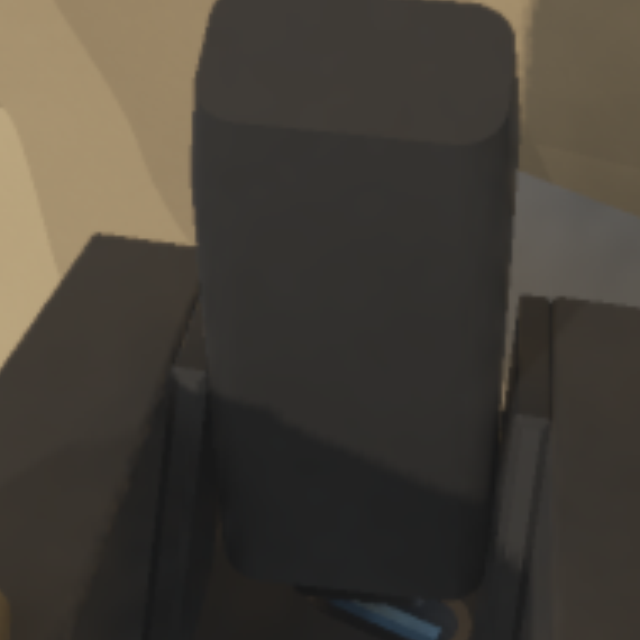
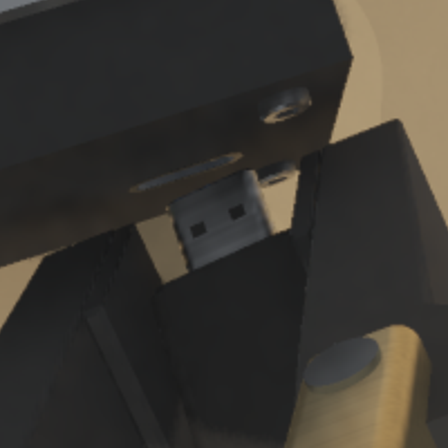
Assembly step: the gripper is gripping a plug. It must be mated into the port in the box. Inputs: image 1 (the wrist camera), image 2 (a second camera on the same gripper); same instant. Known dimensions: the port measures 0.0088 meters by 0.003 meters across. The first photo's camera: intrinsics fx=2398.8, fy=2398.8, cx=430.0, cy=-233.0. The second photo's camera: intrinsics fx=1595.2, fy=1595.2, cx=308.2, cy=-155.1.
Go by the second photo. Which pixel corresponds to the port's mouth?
(185, 172)
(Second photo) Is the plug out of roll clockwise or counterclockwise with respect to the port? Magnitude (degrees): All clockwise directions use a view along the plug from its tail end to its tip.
18° counterclockwise
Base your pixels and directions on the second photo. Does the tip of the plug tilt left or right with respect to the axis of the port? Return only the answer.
Left
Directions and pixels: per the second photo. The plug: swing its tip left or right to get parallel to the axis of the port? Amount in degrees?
2° right
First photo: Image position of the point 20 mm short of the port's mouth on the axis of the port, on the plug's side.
(414, 398)
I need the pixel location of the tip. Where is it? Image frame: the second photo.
(210, 187)
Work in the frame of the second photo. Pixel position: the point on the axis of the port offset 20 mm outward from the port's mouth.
(256, 404)
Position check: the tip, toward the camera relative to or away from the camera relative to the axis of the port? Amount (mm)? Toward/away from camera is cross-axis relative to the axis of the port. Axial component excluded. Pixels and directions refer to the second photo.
1 mm toward
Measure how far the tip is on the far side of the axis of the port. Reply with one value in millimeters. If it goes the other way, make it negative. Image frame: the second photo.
-1
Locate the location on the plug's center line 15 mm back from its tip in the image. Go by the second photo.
(268, 356)
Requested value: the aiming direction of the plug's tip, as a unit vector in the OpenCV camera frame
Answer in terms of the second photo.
[-0.35, -0.82, 0.45]
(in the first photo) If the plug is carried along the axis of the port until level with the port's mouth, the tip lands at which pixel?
(358, 602)
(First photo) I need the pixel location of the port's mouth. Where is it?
(387, 603)
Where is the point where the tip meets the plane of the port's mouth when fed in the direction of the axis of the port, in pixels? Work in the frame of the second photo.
(203, 165)
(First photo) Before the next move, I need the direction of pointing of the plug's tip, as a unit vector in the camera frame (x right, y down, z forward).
[-0.02, 0.71, 0.70]
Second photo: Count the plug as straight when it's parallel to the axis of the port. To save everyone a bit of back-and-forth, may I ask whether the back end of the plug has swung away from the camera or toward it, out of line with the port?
Toward
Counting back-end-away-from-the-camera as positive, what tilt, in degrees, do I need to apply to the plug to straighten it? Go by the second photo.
6 degrees
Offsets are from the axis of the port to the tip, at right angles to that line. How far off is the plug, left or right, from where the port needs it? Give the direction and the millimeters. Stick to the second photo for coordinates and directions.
2 mm right
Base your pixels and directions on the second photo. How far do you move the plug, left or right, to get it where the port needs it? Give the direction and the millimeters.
2 mm left
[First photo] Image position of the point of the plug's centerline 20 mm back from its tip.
(359, 403)
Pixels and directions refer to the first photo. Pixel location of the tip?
(360, 583)
